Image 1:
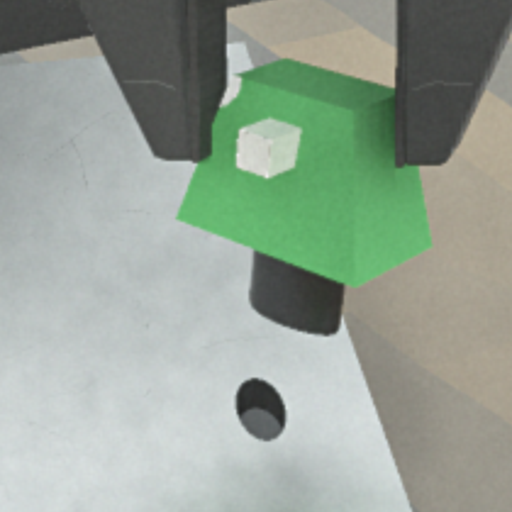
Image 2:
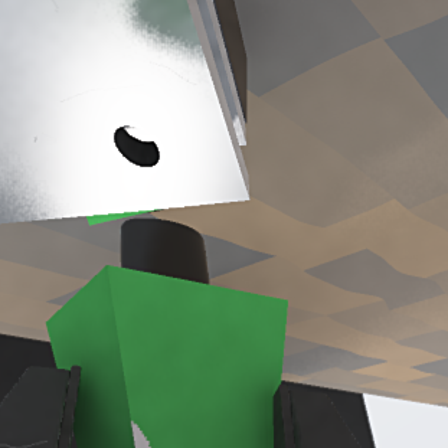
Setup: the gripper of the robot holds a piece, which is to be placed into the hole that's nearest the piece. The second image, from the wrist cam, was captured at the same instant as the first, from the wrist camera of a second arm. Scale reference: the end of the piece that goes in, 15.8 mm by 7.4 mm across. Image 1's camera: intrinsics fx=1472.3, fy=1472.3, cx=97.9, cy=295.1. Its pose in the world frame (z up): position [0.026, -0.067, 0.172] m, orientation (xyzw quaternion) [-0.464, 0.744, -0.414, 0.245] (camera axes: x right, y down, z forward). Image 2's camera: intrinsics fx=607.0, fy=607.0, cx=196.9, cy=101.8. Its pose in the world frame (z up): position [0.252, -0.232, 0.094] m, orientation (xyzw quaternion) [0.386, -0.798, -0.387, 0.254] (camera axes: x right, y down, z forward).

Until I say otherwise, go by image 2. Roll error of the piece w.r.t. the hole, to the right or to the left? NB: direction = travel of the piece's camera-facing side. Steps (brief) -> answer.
Across its tip, its midline runs from [124, 222] to [199, 240]
Matched to the hole, that would run from [151, 209] to [173, 251]
So it's rolled about 44° to the left
Answer: left
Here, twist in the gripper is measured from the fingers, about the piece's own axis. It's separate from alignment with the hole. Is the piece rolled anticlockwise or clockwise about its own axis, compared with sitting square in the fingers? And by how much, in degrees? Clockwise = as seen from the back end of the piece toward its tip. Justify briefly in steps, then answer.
Across its tip, its midline runs from [124, 222] to [199, 240]
Square in the fingers, that would run from [118, 232] to [206, 231]
So it's rolled about 24° clockwise
Answer: clockwise, 24°
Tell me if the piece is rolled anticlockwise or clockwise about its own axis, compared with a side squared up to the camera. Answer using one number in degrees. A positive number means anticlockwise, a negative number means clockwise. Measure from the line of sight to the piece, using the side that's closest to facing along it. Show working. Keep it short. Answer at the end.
Across its tip, its midline runs from [124, 222] to [199, 240]
Square to the camera, that would run from [118, 235] to [206, 227]
So it's rolled about 34° clockwise
Answer: -34
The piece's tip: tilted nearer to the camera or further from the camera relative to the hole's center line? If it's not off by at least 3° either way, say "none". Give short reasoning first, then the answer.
If it were straight, the piece would be seen about 68° from end-on
It's seen about 60° from end-on
Its back end leans 68 - 60 = 8° nearer to the camera, so its tip points further from the camera
Answer: further
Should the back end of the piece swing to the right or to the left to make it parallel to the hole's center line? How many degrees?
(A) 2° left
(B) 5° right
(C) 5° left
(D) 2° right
C
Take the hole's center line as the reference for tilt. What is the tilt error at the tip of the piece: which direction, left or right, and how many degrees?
Left, 5°
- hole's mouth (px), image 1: [260, 408]
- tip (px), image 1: [293, 317]
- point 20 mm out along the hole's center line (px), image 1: [257, 300]
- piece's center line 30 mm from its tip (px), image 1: [313, 124]
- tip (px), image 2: [163, 231]
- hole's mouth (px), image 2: [137, 147]
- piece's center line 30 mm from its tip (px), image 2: [178, 429]
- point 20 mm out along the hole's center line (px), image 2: [131, 253]
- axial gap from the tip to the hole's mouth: 16.5 mm
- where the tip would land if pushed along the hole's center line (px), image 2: [164, 145]
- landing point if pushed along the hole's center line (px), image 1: [293, 406]
